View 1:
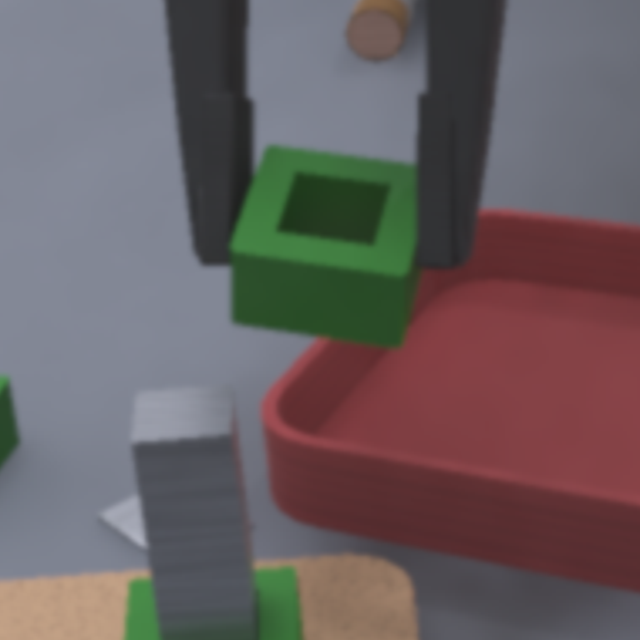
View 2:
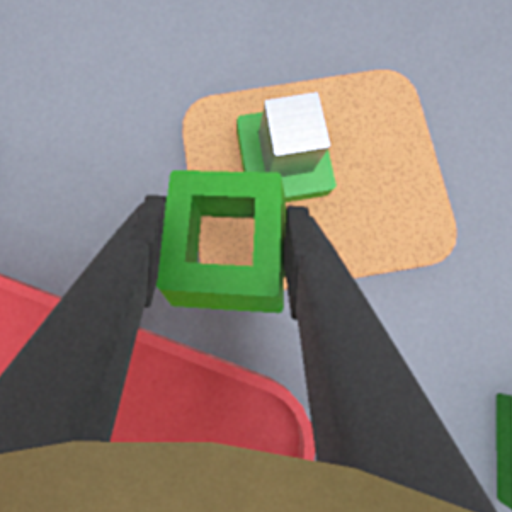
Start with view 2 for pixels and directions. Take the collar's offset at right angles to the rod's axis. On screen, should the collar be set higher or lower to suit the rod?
higher

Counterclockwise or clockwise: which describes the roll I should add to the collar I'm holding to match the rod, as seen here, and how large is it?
Counterclockwise, 13°.

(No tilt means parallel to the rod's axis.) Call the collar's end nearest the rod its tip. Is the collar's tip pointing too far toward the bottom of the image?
Yes

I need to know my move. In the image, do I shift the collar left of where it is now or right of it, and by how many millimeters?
Right of it, 17.3 mm

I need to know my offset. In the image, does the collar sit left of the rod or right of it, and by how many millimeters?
Left of it, 17.3 mm

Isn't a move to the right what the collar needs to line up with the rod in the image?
Yes

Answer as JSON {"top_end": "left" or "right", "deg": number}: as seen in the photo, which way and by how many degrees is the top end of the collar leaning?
{"top_end": "left", "deg": 8}

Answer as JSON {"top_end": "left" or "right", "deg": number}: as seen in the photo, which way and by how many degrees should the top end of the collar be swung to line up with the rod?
{"top_end": "right", "deg": 8}
